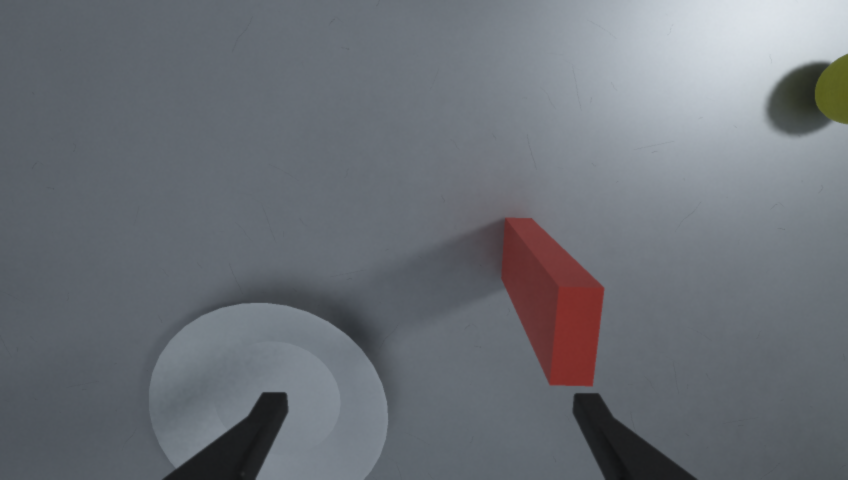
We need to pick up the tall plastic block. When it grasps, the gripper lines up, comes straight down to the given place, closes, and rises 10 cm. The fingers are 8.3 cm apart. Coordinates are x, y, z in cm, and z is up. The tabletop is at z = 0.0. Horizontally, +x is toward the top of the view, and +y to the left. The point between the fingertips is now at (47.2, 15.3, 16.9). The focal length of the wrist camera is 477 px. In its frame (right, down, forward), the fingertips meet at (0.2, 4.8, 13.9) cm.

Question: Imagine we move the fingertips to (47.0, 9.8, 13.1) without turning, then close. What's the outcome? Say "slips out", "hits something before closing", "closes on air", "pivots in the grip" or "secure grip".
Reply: closes on air

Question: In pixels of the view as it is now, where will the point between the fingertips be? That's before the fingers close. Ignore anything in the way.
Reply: (577, 349)

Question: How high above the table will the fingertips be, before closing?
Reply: 13.1 cm
